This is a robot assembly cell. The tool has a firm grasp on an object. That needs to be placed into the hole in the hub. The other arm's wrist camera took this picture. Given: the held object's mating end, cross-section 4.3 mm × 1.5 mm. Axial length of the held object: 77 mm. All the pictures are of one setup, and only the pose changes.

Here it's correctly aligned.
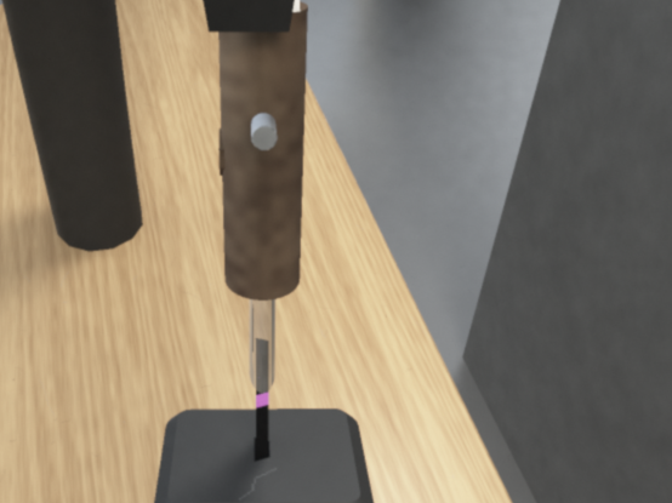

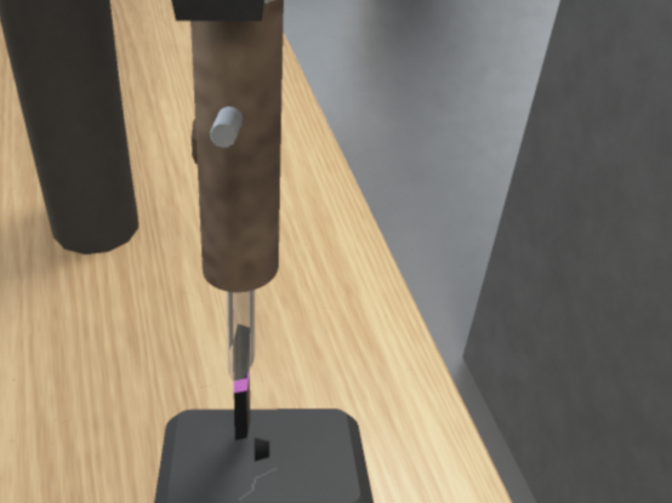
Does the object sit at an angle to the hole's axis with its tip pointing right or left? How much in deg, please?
0°
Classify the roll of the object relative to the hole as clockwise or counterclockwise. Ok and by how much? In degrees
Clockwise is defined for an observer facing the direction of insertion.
clockwise, 7°
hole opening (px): (262, 448)
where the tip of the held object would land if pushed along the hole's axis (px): (243, 441)
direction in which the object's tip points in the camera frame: [0.00, 0.82, 0.57]

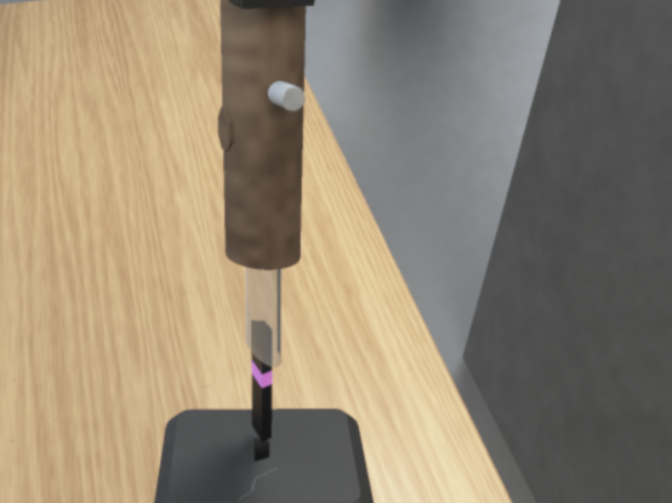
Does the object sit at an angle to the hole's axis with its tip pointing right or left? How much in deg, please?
0°
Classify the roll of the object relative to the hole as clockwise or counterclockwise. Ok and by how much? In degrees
counterclockwise, 17°
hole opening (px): (262, 448)
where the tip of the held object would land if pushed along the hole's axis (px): (262, 441)
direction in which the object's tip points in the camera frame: [0.00, 0.91, 0.41]

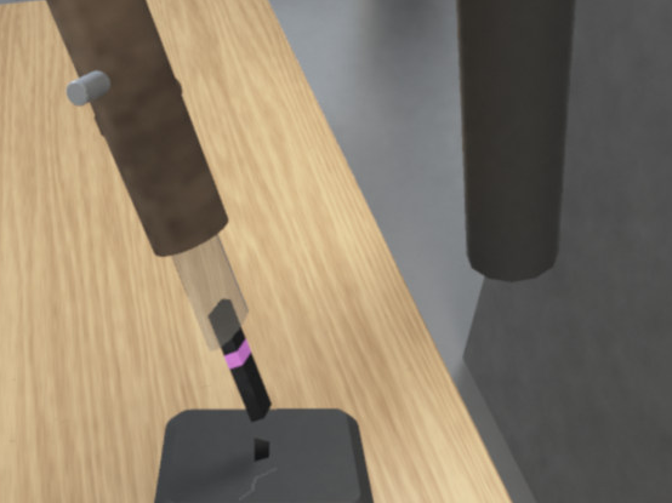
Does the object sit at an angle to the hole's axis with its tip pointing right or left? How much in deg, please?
right, 19°
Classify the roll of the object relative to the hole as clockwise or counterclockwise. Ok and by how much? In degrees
clockwise, 20°
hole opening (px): (262, 448)
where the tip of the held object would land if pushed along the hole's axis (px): (262, 449)
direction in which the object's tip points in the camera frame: [0.33, 0.86, 0.39]

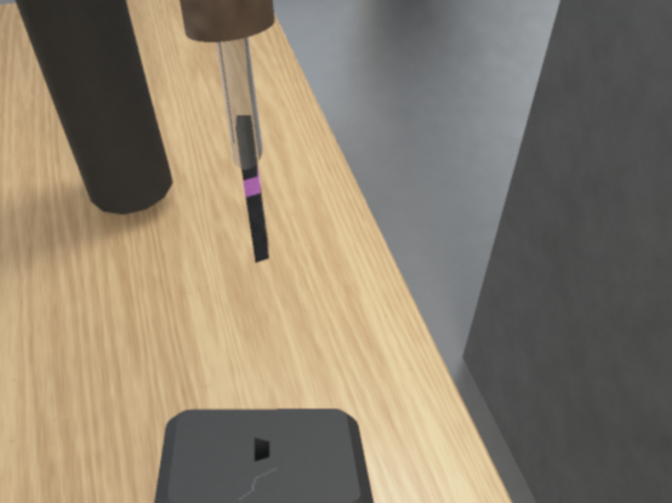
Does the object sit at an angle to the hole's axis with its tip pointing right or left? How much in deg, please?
right, 7°
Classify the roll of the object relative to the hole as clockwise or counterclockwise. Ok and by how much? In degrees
clockwise, 1°
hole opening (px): (262, 448)
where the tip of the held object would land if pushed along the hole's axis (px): (261, 448)
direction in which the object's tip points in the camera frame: [0.13, 0.82, 0.55]

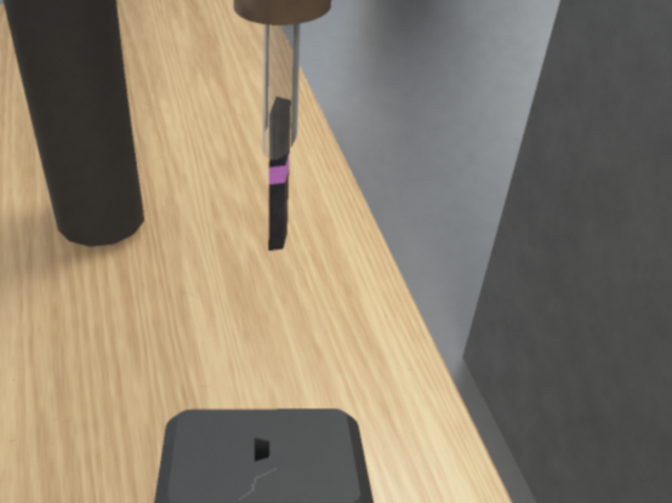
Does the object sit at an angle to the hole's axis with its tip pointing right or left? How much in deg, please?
0°
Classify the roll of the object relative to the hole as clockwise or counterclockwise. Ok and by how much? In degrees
clockwise, 10°
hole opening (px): (262, 448)
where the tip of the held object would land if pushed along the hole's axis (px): (275, 460)
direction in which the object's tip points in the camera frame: [0.00, 0.78, 0.62]

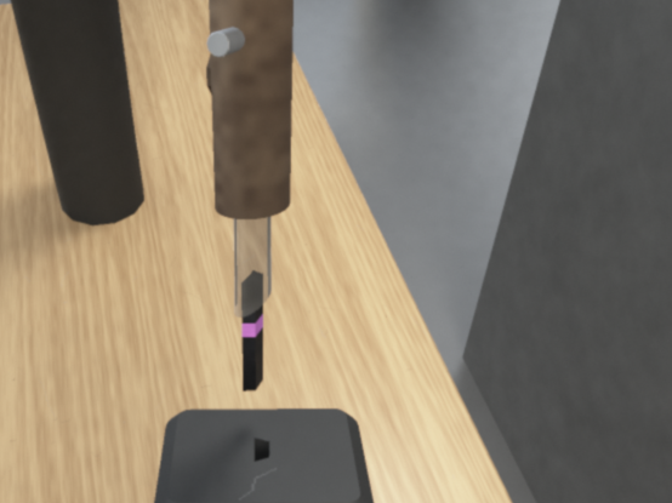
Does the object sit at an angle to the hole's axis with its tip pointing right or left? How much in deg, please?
0°
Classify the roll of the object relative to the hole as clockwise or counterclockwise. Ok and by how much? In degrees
clockwise, 20°
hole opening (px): (262, 448)
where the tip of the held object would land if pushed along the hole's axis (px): (254, 422)
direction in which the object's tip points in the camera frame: [0.00, 0.90, 0.44]

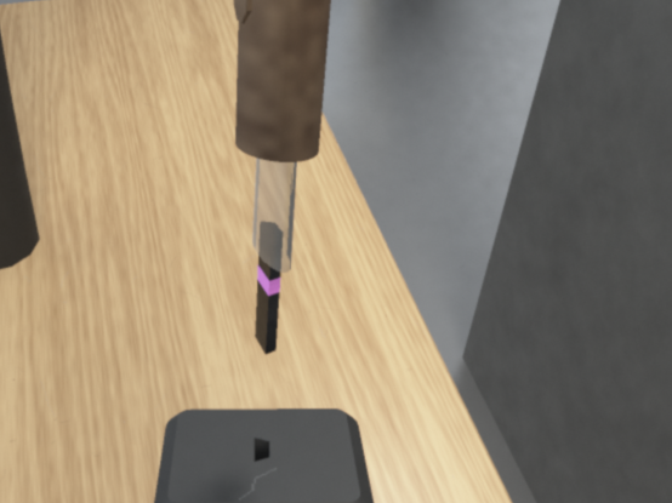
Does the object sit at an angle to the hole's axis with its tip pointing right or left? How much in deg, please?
left, 2°
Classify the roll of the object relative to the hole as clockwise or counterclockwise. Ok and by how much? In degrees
counterclockwise, 16°
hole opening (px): (262, 448)
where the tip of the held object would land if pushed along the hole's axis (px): (265, 444)
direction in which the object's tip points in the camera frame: [-0.04, 0.87, 0.49]
